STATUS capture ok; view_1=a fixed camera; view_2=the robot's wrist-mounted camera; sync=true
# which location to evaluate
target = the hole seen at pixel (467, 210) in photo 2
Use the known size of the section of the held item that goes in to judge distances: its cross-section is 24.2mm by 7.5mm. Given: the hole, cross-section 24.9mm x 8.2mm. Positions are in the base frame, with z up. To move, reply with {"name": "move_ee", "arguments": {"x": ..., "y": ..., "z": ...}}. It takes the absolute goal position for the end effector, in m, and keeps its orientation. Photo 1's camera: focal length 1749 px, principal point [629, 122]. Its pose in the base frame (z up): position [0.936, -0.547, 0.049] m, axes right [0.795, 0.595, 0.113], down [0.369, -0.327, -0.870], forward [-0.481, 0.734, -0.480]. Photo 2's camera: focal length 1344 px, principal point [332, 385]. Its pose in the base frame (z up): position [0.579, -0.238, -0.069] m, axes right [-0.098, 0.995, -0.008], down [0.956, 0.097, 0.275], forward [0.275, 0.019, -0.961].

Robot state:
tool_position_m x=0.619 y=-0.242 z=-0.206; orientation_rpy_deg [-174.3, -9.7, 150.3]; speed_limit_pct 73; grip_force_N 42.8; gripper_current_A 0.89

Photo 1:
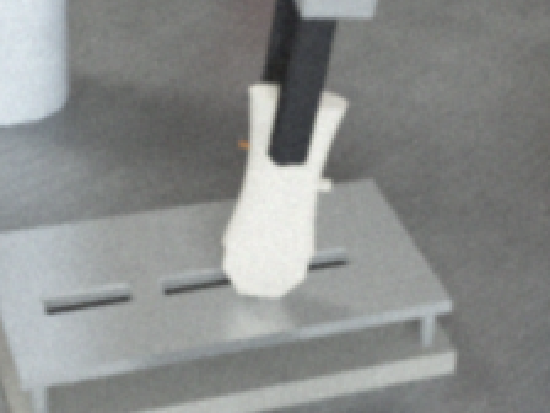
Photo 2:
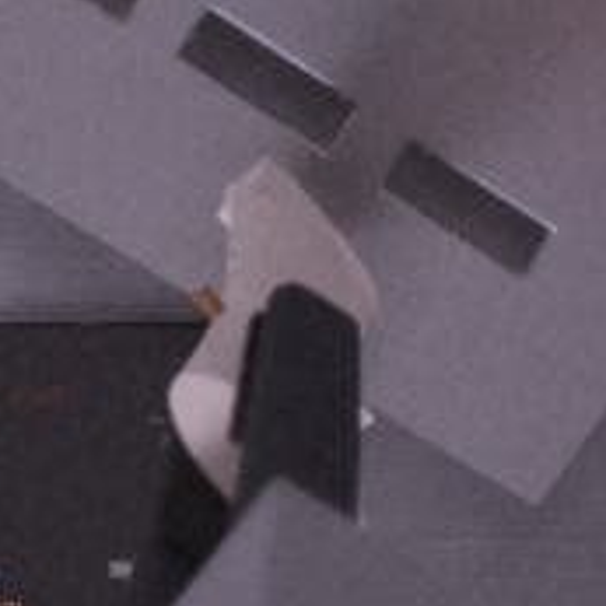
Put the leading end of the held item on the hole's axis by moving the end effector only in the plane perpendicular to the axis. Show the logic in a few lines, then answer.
Now at x=0.619 y=-0.242 z=-0.206
Move by x=-0.002 y=0.024 z=0.000
x: 0.619 - 0.002 = 0.617
y: -0.242 + 0.024 = -0.218
z: -0.206 + 0.000 = -0.206
Answer: {"name": "move_ee", "arguments": {"x": 0.617, "y": -0.218, "z": -0.206}}
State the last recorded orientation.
[-174.3, -9.7, 150.3]
